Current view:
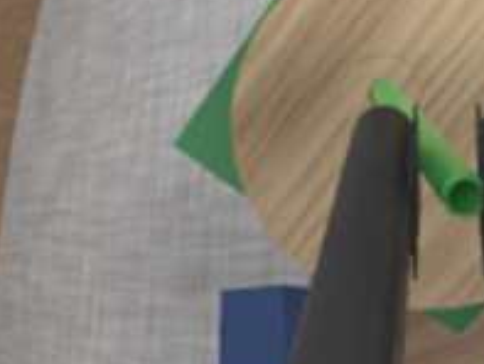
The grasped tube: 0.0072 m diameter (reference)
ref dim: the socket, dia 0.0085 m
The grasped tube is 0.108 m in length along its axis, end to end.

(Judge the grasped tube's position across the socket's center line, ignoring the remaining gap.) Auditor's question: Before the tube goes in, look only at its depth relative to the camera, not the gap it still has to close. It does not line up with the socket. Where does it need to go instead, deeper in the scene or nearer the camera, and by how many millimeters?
Deeper in the scene, 4 mm

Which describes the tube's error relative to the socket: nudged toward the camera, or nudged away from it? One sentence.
It's nudged toward the camera.

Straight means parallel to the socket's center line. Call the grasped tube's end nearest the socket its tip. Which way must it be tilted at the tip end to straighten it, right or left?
right

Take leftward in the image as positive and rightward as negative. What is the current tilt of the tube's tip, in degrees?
7°

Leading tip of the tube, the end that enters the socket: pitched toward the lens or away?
Away
